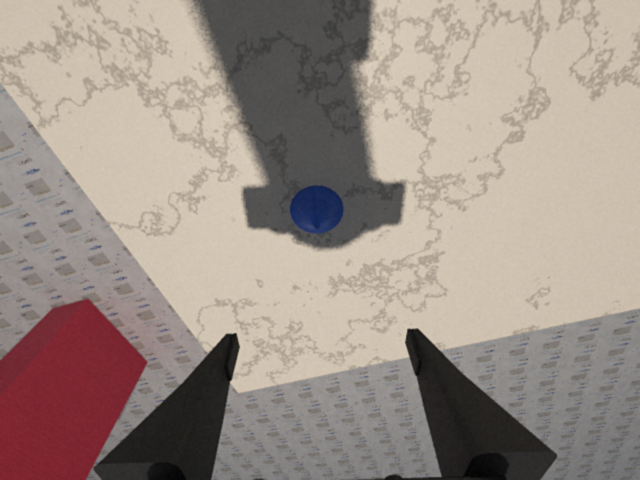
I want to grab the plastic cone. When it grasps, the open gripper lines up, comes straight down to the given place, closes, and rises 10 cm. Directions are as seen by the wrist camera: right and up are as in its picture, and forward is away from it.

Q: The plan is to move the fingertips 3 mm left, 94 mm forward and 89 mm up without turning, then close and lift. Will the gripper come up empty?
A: Yes
